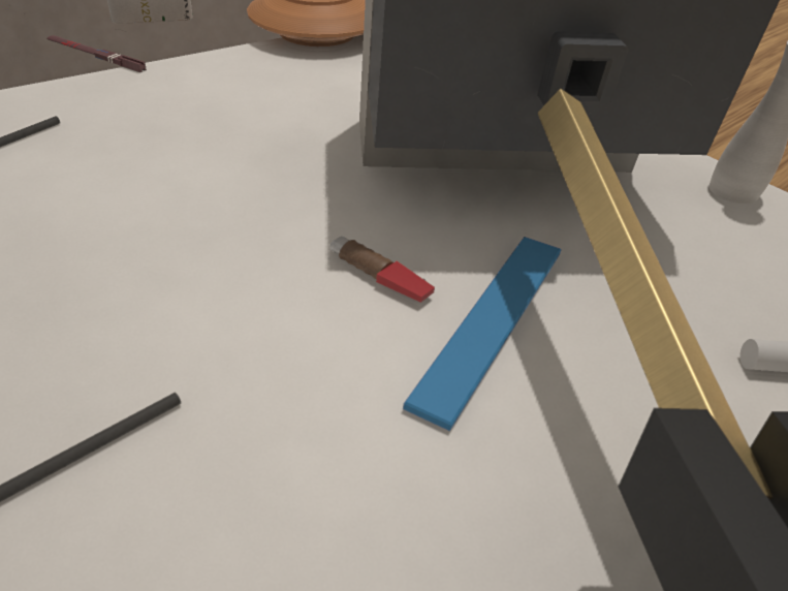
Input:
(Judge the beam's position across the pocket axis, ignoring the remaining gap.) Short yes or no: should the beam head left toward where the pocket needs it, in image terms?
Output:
No
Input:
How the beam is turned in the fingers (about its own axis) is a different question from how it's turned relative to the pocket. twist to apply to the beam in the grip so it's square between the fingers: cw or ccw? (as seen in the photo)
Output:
ccw
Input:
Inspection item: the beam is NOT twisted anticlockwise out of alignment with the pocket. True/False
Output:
True
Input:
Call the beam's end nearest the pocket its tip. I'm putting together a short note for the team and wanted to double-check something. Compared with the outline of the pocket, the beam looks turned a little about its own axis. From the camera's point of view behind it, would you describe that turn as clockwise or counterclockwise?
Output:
Clockwise
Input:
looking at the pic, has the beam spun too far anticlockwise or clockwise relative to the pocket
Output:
clockwise
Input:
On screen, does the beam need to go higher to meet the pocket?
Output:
Yes
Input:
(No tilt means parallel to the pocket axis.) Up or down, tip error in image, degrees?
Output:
Up 8.9°
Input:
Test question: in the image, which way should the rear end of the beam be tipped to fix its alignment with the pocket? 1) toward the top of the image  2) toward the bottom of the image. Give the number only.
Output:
1
